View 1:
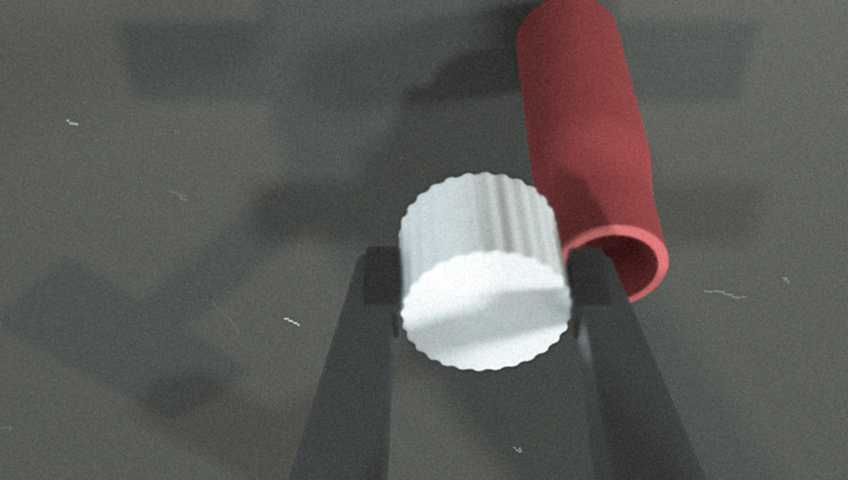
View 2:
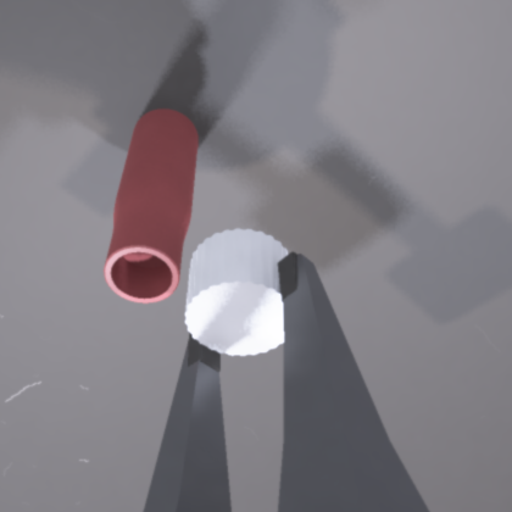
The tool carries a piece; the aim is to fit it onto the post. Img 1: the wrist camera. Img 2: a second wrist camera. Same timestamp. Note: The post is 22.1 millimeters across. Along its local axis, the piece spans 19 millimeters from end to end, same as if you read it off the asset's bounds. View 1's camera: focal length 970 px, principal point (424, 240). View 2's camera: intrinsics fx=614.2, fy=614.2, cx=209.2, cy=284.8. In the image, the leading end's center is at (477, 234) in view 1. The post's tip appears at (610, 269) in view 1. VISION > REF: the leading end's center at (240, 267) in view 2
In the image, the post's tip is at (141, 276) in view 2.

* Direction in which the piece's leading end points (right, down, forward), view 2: [0.05, -0.70, 0.71]
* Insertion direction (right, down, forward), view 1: [0.01, -0.69, 0.73]
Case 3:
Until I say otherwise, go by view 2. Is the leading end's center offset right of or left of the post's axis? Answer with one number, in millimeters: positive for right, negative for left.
+28
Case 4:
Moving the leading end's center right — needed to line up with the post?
No
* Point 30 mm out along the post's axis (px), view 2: (128, 353)
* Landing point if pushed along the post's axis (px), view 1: (476, 211)
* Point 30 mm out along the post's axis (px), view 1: (634, 395)
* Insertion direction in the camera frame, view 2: [0.03, -0.67, 0.74]
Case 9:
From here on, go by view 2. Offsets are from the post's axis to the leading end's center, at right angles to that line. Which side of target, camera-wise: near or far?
Near.
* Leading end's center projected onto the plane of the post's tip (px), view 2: (240, 253)
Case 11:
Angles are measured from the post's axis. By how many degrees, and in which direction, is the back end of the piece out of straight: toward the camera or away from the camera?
2.8°, away from the camera
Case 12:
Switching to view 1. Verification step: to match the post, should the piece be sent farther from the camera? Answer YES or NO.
YES
